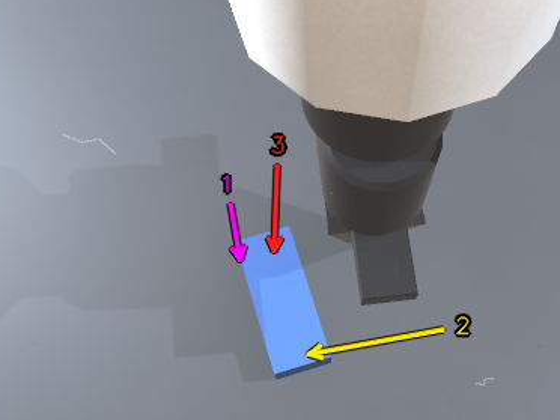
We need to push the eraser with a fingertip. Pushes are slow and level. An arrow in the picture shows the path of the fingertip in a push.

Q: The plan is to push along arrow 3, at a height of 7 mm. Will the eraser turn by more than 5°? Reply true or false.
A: false
